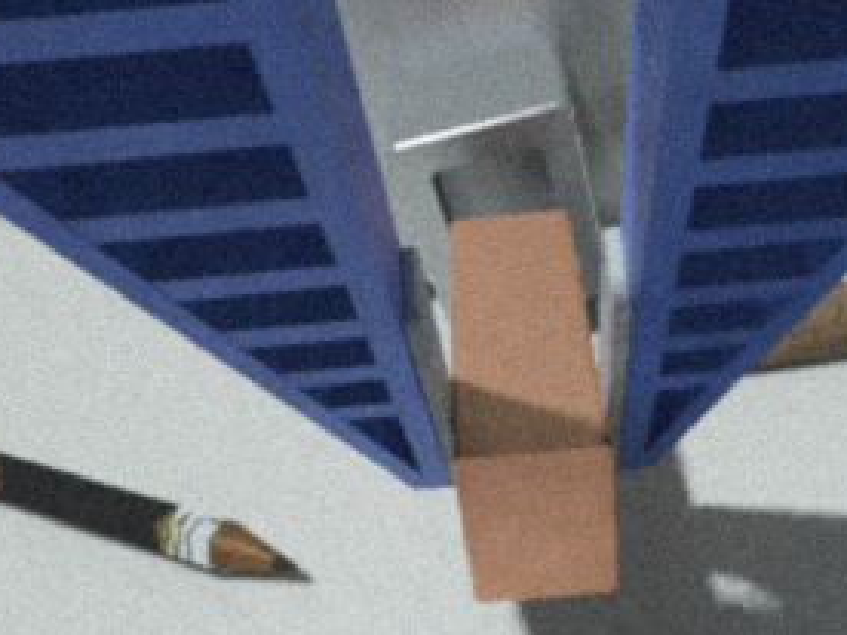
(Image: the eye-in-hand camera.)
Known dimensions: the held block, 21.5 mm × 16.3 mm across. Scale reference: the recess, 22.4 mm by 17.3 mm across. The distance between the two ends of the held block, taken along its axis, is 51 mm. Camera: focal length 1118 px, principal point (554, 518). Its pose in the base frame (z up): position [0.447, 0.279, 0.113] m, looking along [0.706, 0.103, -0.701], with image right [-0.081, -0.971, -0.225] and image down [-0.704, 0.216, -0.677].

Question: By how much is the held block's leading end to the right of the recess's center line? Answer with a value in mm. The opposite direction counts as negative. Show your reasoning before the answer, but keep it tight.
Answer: Leading end at (515, 284), recess at (505, 225)
Gap along the axis ≈ 17.8 mm
Pushed straight in, it lands at (508, 219)
Its miss has a component of 4.2 px to the right
Scale that way ≈ 6.58 px/mm
Offset = 4.2 / 6.58 = 0.6 mm
So: +0.6
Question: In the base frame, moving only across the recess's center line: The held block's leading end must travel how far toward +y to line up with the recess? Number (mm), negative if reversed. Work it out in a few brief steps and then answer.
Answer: Move to the right ≈ -0.6 mm, along [0.00, -0.99, -0.17]
Move away from the viewer ≈ 0.9 mm, along [0.00, 0.17, -0.99]
y: -0.6 × -0.99 + 0.9 × 0.17 = 0.7 mm
So: +0.7
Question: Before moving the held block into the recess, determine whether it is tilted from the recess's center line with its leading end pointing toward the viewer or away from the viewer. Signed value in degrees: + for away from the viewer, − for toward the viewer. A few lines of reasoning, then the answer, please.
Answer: If it were straight, the held block would be seen about 33° from end-on
It's seen about 30° from end-on
Its back end leans 33 - 30 = 3° toward the viewer, so its leading end points away from the viewer
So: +3
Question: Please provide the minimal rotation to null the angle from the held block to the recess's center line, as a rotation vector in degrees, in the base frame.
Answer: [0, -3, 0]
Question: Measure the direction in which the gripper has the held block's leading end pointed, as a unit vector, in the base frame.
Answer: [1.00, 0.01, -0.05]
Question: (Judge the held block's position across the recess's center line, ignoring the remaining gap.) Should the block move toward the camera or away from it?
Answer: away
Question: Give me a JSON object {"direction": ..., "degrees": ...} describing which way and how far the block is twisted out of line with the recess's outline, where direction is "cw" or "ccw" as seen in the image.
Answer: {"direction": "cw", "degrees": 10}
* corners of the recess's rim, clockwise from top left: (428, 173), (543, 143), (575, 272), (470, 298)
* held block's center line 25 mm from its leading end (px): (525, 388)
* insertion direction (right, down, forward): [-0.08, -0.70, 0.71]
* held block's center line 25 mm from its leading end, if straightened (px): (526, 396)
